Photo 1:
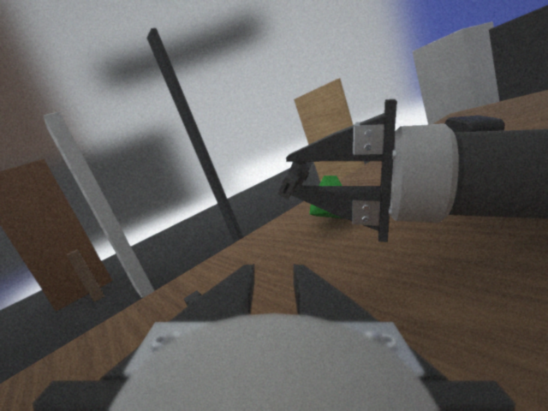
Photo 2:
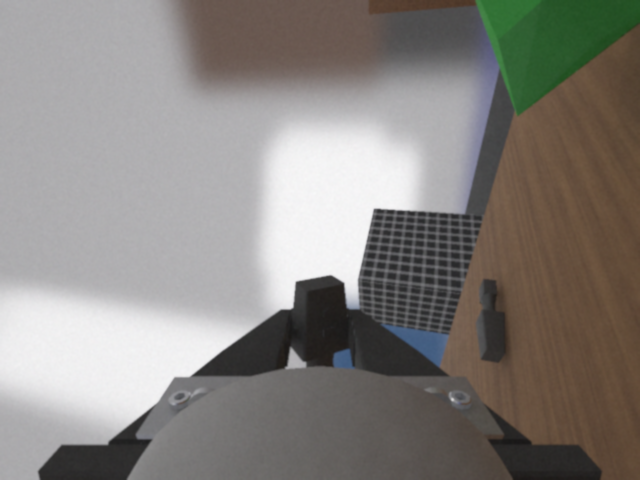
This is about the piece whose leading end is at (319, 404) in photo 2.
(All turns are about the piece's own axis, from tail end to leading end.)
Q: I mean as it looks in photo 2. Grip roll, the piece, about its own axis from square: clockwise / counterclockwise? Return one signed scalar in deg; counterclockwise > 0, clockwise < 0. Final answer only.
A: 28
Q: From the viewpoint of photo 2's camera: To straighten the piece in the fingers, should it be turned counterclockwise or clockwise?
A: Clockwise
